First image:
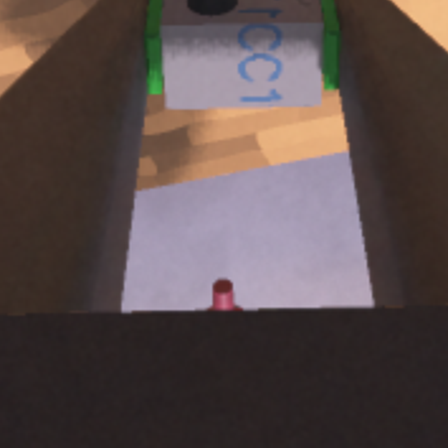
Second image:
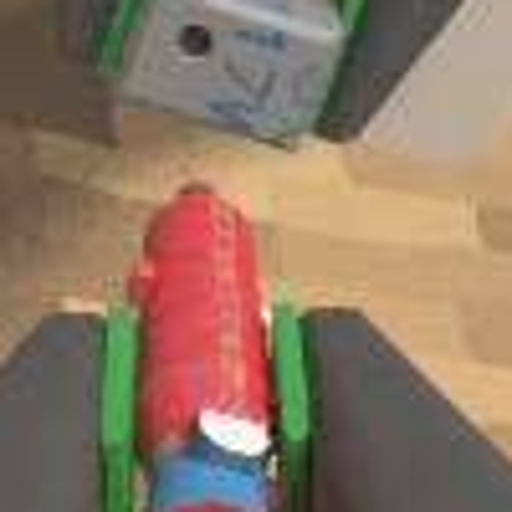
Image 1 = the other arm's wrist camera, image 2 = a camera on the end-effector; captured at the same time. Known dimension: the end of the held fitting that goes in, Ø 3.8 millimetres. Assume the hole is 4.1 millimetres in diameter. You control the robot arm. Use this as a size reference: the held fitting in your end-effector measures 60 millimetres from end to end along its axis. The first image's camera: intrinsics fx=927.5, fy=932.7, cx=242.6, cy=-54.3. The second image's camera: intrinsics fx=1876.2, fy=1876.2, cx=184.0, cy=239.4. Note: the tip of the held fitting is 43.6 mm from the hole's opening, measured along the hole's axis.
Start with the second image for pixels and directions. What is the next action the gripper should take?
It's lined up and straight, so slide it straight in.
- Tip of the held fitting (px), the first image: (222, 286)
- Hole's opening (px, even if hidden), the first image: (215, 89)
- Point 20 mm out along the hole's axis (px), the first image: (219, 186)
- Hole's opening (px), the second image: (195, 43)
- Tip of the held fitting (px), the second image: (198, 198)
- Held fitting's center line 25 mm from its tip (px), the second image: (201, 324)
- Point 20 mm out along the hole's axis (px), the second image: (196, 106)
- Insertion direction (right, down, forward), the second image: [0.00, -0.43, 0.90]
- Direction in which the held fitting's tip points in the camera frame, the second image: [0.00, -0.43, 0.90]
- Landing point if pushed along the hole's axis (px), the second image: (194, 43)
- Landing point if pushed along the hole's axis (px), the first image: (215, 89)
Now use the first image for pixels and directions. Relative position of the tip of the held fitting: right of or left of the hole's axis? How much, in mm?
0.0 mm
